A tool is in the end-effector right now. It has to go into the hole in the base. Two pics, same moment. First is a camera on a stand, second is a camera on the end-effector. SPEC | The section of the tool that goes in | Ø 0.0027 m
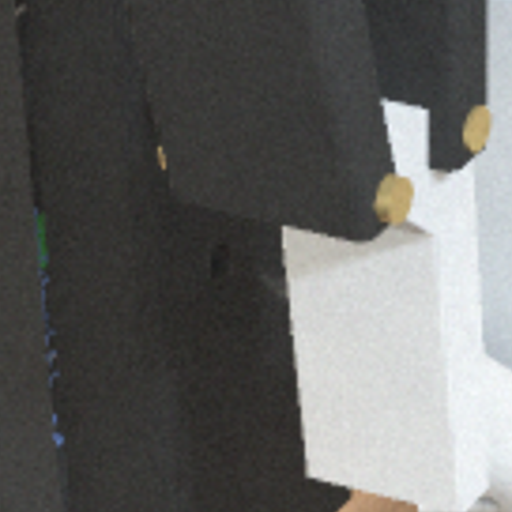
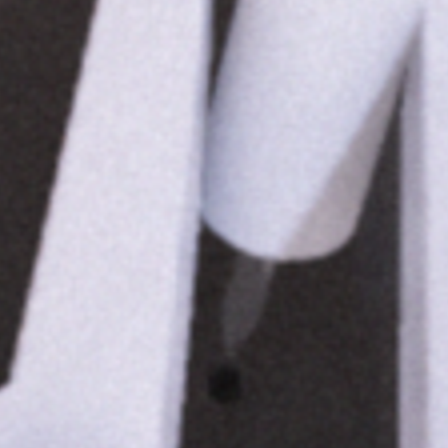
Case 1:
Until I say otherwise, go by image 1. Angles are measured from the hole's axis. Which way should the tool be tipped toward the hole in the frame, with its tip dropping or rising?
dropping
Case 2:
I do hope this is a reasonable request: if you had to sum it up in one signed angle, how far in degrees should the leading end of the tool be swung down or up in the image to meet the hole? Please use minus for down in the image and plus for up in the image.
-18°
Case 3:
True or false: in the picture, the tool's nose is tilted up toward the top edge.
True
